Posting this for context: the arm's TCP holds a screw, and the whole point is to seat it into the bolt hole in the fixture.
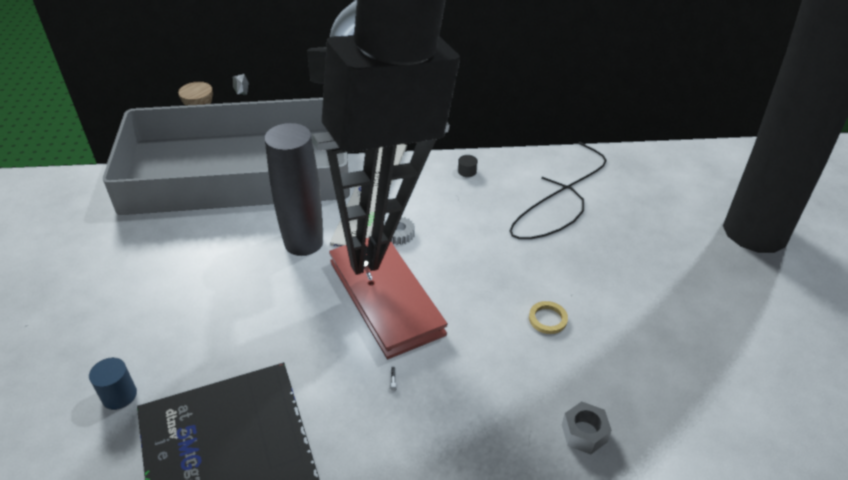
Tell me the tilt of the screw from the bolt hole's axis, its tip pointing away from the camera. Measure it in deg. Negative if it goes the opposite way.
+2.7
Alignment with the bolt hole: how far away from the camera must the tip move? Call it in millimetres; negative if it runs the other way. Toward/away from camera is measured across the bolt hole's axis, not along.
-1.3
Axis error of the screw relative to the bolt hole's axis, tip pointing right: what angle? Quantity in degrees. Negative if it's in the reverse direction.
+11.6
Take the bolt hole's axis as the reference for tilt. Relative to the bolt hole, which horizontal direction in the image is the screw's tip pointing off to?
Right
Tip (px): (370, 278)
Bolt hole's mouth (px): (371, 283)
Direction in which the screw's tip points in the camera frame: [0.19, 0.67, 0.72]
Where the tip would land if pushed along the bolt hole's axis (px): (370, 281)
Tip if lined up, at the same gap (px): (371, 280)
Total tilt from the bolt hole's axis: 11.9 degrees
